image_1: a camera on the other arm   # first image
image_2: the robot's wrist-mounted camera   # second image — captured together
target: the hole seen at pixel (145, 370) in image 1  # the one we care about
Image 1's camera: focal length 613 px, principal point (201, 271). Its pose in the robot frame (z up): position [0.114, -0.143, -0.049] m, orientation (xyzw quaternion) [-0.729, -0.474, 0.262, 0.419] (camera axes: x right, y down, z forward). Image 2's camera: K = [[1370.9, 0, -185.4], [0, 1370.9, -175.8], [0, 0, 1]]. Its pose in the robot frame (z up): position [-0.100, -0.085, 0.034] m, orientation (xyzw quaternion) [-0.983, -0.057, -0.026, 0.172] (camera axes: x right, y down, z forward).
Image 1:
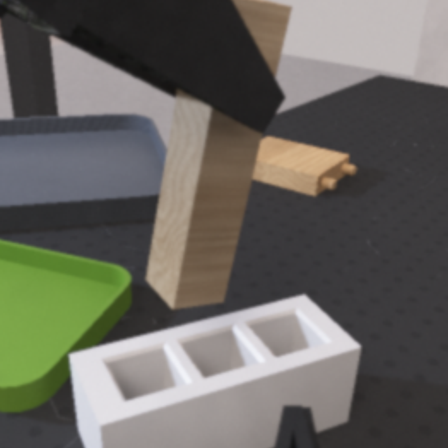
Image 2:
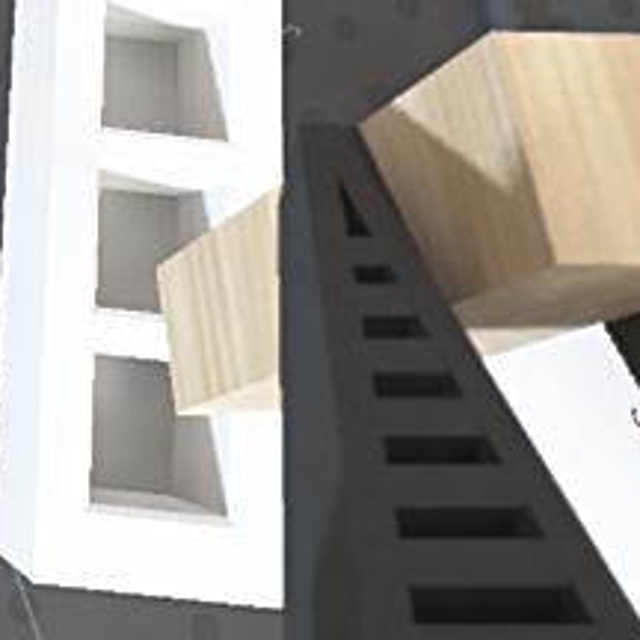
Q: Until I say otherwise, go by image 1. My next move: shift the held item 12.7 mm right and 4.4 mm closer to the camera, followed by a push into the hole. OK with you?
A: No. That move goes the wrong way. Swing the held item's back end 10° left and 3° closer to the camera, pivoting on its tip. Twist it 6° clockwise, as seen from its back end. Shift the held item 12.7 mm left and 4.4 mm closer to the camera. Then push it straight in.

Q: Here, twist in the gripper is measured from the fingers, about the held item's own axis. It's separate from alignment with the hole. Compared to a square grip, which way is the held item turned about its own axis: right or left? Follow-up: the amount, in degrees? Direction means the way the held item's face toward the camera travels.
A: 1° right

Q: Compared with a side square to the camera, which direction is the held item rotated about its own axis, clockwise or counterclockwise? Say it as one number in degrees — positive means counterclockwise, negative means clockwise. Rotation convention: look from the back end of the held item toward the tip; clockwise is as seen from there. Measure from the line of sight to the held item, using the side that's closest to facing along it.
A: 35
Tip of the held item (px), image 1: (184, 290)
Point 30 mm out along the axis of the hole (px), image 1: (142, 292)
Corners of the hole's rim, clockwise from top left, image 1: (106, 359), (163, 344), (187, 380), (125, 398)
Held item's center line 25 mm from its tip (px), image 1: (199, 216)
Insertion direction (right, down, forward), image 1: [-0.01, 0.86, 0.51]
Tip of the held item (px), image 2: (232, 339)
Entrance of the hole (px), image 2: (162, 434)
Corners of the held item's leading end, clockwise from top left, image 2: (156, 268), (286, 268), (312, 413), (176, 414)
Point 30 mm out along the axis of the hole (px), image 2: (237, 454)
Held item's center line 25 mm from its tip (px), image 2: (312, 300)
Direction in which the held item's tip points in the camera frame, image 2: [-0.10, 0.50, 0.86]
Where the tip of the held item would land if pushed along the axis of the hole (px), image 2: (166, 336)
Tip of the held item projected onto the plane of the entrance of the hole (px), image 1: (184, 360)

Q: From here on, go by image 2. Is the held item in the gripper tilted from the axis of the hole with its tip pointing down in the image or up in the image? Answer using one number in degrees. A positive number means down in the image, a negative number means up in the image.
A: 11

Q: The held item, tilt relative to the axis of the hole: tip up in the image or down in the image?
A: Down
